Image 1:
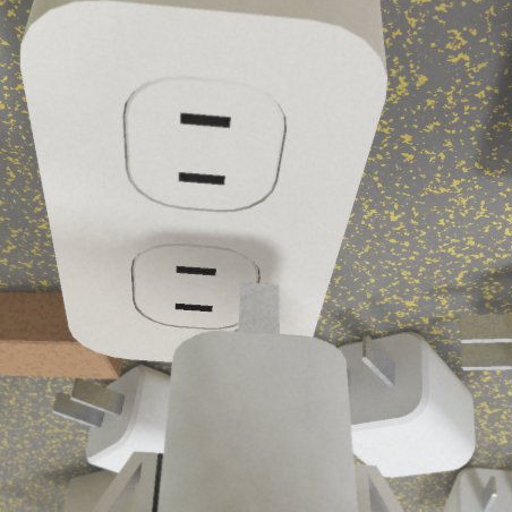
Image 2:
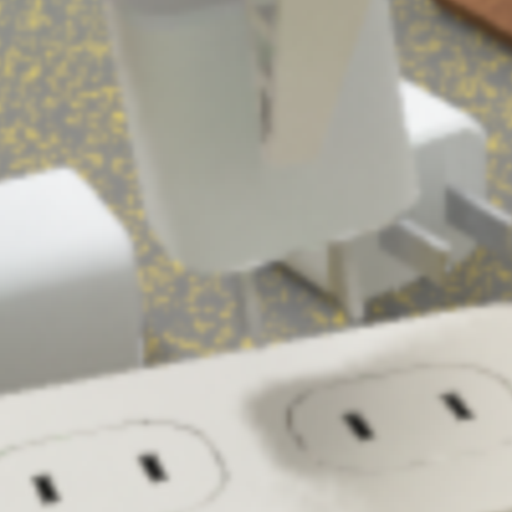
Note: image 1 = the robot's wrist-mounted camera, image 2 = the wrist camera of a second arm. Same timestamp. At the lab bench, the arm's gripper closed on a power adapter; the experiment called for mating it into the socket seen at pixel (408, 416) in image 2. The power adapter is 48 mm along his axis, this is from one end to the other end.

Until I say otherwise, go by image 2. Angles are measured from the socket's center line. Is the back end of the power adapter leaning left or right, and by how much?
Left, 7°
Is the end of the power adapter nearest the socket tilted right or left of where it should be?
right
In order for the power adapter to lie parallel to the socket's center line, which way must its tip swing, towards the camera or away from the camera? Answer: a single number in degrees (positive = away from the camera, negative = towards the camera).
-2
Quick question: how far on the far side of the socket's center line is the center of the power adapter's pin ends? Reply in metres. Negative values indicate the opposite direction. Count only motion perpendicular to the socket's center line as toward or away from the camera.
0.0071
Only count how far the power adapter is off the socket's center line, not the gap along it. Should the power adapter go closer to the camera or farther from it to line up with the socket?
Closer
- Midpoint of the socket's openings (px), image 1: [195, 289]
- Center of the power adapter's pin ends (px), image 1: [255, 308]
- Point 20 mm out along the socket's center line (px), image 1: [186, 389]
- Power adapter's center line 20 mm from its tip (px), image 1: [254, 412]
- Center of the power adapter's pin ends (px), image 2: [302, 325]
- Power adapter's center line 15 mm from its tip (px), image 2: [283, 216]
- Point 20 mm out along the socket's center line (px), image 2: [404, 265]
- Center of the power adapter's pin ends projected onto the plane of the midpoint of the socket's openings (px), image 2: [305, 392]
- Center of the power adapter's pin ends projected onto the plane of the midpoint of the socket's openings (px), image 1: [257, 264]
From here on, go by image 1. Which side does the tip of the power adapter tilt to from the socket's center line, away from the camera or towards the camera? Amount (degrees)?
7° away
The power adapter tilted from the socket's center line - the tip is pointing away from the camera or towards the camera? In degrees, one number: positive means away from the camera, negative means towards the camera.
7
